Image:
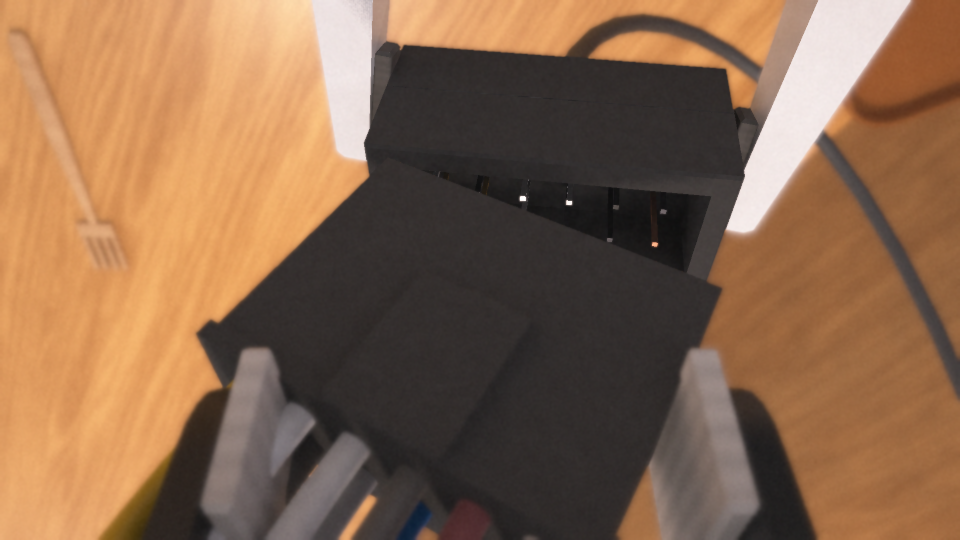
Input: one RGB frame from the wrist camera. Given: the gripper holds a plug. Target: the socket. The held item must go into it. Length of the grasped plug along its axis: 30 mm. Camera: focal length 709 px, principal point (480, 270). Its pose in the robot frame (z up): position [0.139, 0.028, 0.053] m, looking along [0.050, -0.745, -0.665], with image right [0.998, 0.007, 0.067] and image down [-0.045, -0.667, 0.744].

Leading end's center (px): (538, 261)
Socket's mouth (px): (543, 225)
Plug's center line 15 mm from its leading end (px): (470, 357)
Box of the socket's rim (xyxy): [390, 167, 711, 279]
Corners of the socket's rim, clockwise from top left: (390, 167), (711, 196), (684, 279), (400, 250)
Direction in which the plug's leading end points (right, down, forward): [0.50, -0.65, 0.57]
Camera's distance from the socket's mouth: 9.4 cm
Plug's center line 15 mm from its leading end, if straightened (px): (525, 372)
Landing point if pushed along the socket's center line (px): (546, 187)
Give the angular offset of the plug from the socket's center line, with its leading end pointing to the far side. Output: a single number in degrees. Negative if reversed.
-0.9
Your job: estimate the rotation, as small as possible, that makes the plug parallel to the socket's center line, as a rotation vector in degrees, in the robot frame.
[-1, 22, 0]
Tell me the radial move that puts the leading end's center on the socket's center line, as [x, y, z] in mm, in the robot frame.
[0.1, -6.5, 0.0]
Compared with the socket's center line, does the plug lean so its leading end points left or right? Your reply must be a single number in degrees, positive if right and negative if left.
+22.1
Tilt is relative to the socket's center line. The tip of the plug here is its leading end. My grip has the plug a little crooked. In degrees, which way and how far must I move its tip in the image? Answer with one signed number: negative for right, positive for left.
22.1°
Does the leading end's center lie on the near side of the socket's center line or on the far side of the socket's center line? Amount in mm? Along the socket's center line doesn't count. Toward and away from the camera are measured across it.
6.5 mm to the near side
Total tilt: 22.1°
